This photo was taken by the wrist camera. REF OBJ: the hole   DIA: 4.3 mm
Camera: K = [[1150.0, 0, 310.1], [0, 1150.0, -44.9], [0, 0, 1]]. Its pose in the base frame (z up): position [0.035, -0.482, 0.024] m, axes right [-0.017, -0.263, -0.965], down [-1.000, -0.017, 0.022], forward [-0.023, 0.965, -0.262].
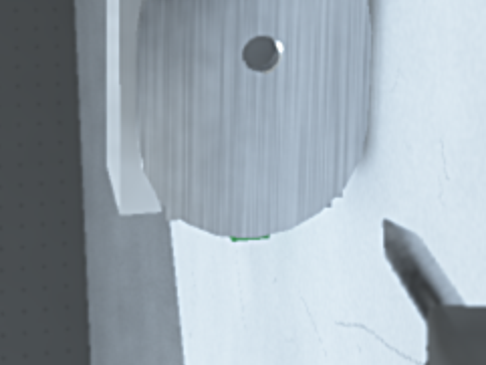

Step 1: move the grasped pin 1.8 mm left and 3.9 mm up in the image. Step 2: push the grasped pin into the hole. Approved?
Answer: No. Swing the grasped pin's rear end 2.9° up in the image, pivoting on its tip. Then make that move, and slide it straight in.
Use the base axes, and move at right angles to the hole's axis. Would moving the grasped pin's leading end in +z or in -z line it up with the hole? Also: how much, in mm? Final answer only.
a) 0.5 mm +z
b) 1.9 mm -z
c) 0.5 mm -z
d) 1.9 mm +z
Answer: d
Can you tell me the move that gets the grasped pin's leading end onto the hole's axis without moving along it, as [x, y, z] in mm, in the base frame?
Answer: [3.8, -0.7, 1.9]
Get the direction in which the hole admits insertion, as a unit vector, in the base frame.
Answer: [0.17, 0.99, 0.00]
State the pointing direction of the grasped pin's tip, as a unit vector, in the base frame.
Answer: [0.22, 0.98, -0.02]
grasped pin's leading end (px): (385, 221)
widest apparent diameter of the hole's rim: 37 px
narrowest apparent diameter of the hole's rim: 34 px
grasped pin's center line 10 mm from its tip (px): (423, 280)
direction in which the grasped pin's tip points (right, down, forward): [-0.24, -0.24, 0.94]
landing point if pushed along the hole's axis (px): (277, 85)
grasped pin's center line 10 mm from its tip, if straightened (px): (427, 274)
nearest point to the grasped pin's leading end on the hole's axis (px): (365, 180)
